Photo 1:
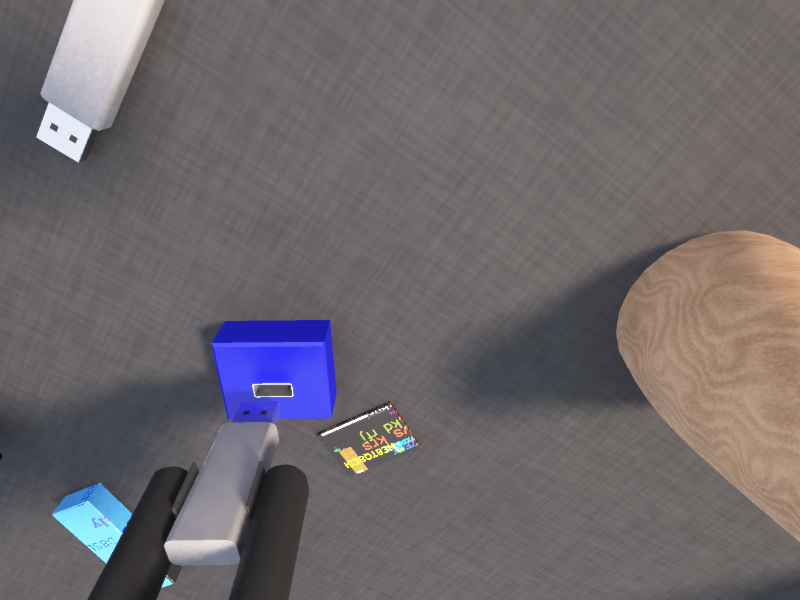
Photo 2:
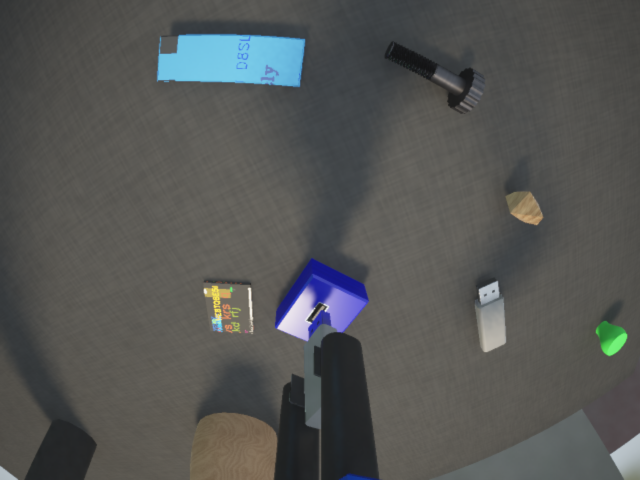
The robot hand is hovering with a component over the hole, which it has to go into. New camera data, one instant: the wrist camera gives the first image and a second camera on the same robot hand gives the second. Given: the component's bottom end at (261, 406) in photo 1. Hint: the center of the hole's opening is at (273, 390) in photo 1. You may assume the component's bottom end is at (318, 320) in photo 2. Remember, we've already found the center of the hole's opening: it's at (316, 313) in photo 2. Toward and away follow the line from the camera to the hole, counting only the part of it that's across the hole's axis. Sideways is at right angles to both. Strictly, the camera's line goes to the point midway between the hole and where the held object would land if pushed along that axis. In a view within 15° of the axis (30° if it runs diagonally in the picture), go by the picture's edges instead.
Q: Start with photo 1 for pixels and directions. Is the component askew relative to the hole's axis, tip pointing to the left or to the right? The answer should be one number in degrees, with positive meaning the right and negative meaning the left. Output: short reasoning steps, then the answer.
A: Tip at (261, 406)
50 mm back along its center line: (204, 547)
If it were straight, that would be at (206, 547)
The difference has a component of 1.6 px to the left
At about 4.48 px/mm, that's 1.6 / 4.48 = 0.4 mm
Its back end leans asin(0.4 / 50) = 0° that way
So: 0
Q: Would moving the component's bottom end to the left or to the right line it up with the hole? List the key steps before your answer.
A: Tip at (261, 406), hole at (273, 390)
Gap along the axis ≈ 7.6 mm
Pushed straight in, it lands at (266, 391)
Its miss has a component of 5.2 px to the left
Scale that way ≈ 3.09 px/mm
Offset = 5.2 / 3.09 = 1.7 mm
So: right
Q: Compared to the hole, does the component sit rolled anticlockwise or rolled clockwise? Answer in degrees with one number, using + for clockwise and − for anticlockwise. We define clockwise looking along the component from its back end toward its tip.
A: -1
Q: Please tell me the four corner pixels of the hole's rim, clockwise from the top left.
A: (253, 384), (290, 384), (292, 396), (255, 396)
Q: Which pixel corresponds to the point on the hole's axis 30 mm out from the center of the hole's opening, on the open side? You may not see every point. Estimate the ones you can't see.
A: (248, 457)
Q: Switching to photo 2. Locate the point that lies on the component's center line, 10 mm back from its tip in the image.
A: (320, 335)
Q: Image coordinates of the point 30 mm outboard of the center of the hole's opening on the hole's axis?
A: (319, 360)
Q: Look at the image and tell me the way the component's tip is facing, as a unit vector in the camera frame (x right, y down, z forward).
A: [-0.05, -0.43, 0.90]
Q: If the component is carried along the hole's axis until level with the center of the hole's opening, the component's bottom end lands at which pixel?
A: (318, 310)
